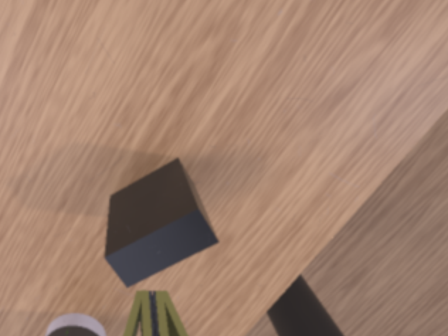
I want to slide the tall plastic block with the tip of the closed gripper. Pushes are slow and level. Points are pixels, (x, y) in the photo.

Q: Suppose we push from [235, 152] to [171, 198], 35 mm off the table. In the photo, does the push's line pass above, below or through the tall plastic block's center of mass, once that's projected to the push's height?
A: Through it

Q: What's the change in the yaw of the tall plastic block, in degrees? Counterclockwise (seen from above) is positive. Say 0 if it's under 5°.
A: 0
